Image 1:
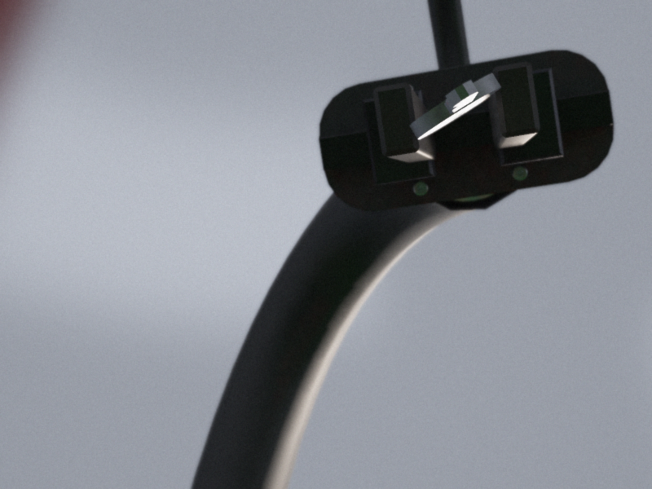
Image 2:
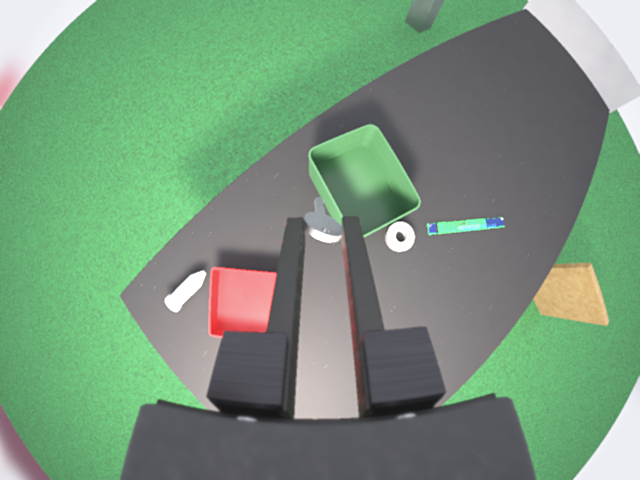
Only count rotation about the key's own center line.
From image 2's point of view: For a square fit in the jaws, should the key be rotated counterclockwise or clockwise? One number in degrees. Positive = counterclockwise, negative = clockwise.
23
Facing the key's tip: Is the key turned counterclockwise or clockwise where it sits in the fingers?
Counterclockwise
